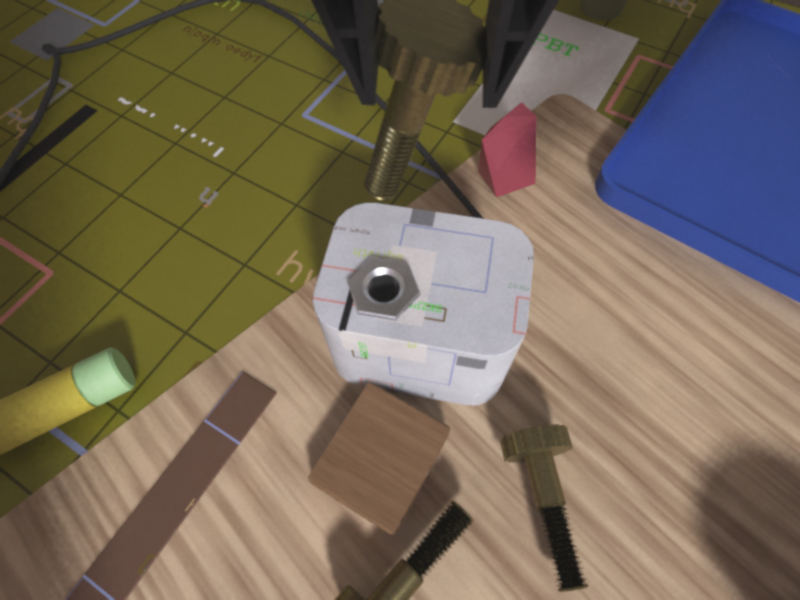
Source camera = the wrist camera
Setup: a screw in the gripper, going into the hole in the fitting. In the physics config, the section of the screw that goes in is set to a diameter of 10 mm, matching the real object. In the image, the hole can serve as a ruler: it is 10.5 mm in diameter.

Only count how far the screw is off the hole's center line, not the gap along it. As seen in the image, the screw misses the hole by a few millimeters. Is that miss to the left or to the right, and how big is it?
To the right, 1.6 mm
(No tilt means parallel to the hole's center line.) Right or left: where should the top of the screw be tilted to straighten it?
left
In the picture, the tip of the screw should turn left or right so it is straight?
right
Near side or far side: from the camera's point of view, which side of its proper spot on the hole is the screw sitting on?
Far side
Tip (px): (380, 187)
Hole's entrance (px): (383, 285)
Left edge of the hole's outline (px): (367, 287)
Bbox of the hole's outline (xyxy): [367, 271, 399, 300]
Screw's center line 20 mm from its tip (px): (399, 133)
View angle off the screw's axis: 43.6°
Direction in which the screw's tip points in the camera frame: [-0.26, 0.48, 0.84]
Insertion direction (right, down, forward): [0.02, 0.46, 0.89]
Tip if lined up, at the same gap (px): (378, 228)
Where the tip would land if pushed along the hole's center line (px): (385, 249)
